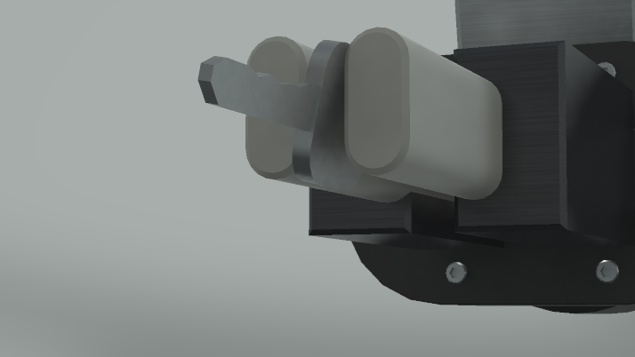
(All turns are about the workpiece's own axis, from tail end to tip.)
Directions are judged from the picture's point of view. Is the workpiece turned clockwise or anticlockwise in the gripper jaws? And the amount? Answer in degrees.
11.7° clockwise

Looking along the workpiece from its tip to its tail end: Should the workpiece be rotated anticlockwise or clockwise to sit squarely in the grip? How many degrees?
11.7° anticlockwise

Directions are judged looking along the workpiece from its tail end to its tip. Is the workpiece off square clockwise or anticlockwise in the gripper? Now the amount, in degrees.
11.7° anticlockwise

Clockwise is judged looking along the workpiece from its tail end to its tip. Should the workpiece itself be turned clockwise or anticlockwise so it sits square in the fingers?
Clockwise
